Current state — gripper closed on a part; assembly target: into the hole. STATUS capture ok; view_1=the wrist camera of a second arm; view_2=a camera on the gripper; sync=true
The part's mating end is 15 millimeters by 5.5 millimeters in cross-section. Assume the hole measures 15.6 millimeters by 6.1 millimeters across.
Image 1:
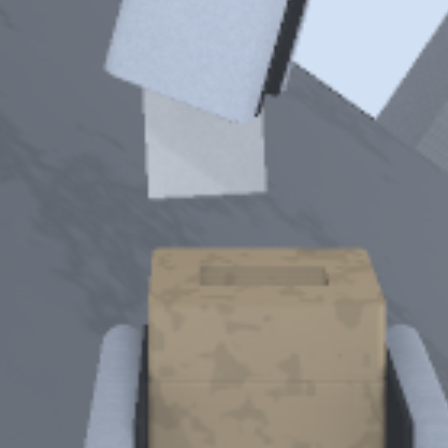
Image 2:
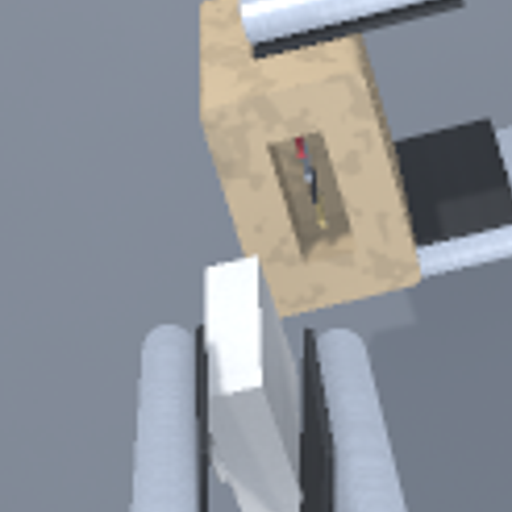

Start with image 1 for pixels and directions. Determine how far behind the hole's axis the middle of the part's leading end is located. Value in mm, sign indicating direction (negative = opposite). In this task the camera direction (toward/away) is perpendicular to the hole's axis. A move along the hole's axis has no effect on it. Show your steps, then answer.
Image 1: leading end at [207, 190], hole at [263, 275]
Image 2: leading end at [251, 315], hole at [312, 198]
Let g be the gap along the axis, d the offset away from image 1's camera, and s the offset to the right in image 1
s ≈ -7.0 mm
In image 1 it looks 10.0 mm out along the axis: 0.93 g + 0.37 d + 0.01 s = 10.0
In image 2 it looks -7.8 mm across the axis (right is positive): -0.99 d - 0.12 s = -7.8
Solving: g = 7.4 mm, d = 8.7 mm
Answer: 8.7
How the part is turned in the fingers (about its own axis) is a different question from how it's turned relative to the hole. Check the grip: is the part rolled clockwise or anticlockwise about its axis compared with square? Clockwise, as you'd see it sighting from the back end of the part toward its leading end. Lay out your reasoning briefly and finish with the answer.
Across its leading end, its midline runs from [149, 194] to [265, 187]
Square in the fingers, that would run from [152, 188] to [263, 192]
So it's rolled about 18° anticlockwise
Answer: Anticlockwise
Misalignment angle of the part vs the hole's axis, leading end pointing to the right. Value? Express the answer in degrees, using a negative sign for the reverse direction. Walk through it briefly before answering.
Leading end at [207, 190]
10 mm back along its center line: [203, 112]
If it were straight, that would be at [207, 113]
The difference has a component of 4.3 px to the left
At about 7.72 px/mm, that's 4.3 / 7.72 = 0.6 mm
Its back end leans asin(0.6 / 10) = 3° that way, so its leading end points to the right
Answer: 3
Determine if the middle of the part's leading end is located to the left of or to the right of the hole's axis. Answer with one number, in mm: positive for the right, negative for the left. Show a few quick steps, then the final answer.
Leading end at [207, 190], hole at [263, 275]
Gap along the axis ≈ 7.3 mm
Pushed straight in, it lands at [207, 247]
Its miss has a component of 55.7 px to the left
Scale that way ≈ 7.95 px/mm
Offset = 55.7 / 7.95 = 7.0 mm
Answer: -7.0
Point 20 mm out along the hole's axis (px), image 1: [263, 110]
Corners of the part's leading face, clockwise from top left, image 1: [150, 188], [263, 181], [266, 193], [148, 200]
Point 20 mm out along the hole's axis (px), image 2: [328, 327]
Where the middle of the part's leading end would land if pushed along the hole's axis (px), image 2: [249, 269]
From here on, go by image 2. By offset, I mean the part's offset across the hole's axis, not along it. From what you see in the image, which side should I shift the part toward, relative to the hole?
The right
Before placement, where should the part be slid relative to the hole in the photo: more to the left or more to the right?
It should be slid more to the right.
